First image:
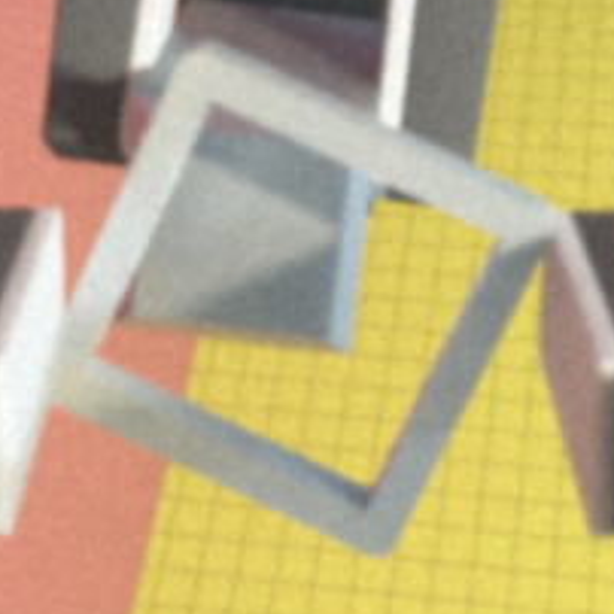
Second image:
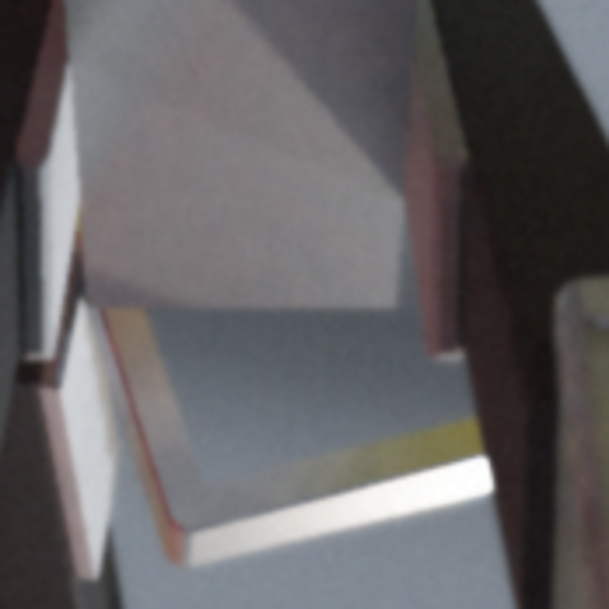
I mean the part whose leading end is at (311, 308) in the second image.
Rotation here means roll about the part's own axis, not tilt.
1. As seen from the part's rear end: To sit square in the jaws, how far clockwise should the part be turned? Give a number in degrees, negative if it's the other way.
-24

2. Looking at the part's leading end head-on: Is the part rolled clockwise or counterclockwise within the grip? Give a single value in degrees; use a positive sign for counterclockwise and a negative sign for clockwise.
24
